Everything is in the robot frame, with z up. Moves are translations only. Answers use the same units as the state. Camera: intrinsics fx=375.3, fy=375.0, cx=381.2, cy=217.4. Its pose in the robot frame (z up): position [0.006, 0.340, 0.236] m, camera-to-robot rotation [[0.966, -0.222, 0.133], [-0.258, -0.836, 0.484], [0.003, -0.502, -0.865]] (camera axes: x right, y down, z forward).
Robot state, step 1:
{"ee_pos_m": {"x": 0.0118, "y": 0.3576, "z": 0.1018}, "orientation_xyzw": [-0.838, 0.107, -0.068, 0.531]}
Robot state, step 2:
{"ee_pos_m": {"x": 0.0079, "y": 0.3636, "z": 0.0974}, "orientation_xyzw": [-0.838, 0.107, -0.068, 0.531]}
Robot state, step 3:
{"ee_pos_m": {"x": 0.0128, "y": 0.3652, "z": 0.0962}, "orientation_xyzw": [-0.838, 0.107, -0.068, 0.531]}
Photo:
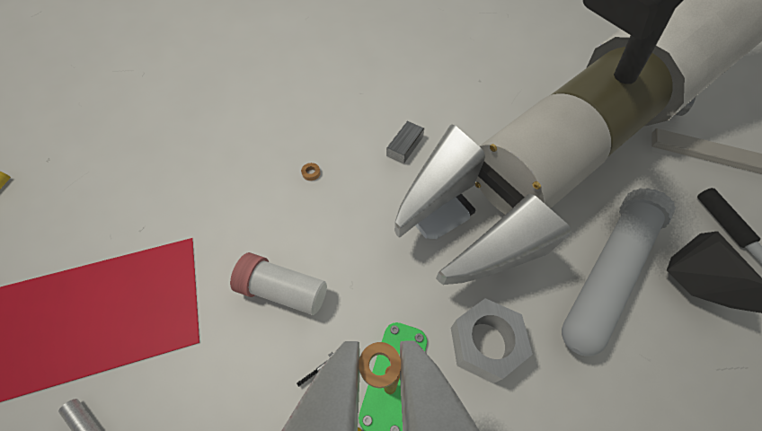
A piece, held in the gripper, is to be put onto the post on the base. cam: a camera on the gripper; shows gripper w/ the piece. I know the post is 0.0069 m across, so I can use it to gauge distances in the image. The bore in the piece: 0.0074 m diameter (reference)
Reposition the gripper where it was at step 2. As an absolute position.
{"x": 0.0079, "y": 0.3636, "z": 0.0974}

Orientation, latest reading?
[-0.838, 0.107, -0.068, 0.531]

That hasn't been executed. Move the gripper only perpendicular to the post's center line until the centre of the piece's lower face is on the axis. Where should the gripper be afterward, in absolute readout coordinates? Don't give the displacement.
{"x": 0.0189, "y": 0.3661, "z": 0.0962}

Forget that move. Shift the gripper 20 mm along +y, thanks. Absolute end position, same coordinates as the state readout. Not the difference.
{"x": 0.0128, "y": 0.3852, "z": 0.0962}
